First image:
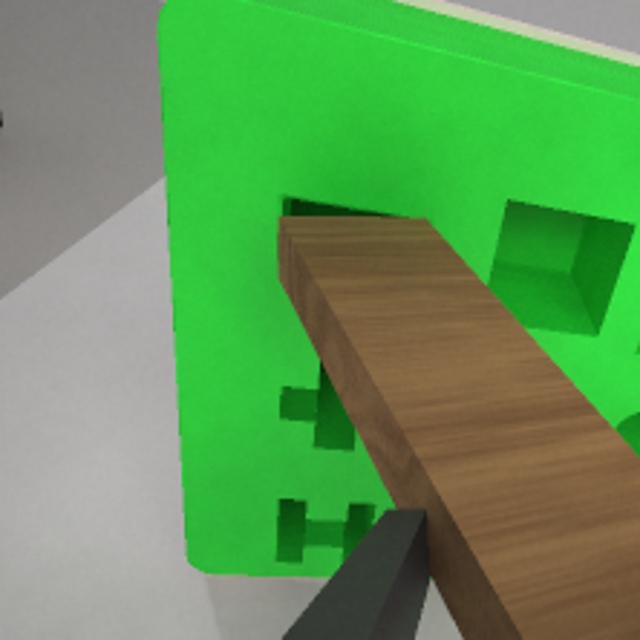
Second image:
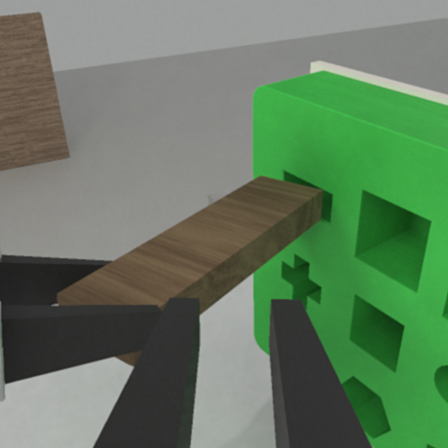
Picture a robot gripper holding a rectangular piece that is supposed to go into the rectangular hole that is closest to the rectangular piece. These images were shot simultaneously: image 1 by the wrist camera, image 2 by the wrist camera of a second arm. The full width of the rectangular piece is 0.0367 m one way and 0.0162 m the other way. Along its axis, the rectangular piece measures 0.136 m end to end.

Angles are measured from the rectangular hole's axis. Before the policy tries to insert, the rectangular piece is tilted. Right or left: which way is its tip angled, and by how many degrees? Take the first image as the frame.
Left, 18 degrees
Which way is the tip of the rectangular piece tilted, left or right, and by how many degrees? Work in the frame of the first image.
Left, 18 degrees
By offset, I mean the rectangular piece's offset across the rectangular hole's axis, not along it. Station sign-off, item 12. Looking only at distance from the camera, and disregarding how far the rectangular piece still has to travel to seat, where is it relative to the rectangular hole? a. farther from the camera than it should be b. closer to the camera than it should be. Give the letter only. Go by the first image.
b
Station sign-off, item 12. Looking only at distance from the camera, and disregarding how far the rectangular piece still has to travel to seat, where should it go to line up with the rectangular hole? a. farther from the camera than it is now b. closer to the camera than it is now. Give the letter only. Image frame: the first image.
a
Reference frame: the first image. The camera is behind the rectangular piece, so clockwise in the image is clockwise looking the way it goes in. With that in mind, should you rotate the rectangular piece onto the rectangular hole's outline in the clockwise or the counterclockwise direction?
Rotate it in the clockwise direction.
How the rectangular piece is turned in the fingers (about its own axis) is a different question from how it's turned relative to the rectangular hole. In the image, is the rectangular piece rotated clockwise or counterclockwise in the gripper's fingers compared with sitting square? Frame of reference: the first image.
clockwise
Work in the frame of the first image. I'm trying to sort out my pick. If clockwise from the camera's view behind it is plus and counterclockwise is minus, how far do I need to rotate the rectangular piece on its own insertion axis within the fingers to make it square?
-14°
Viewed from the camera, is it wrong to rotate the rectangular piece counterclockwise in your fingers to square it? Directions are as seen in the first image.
No
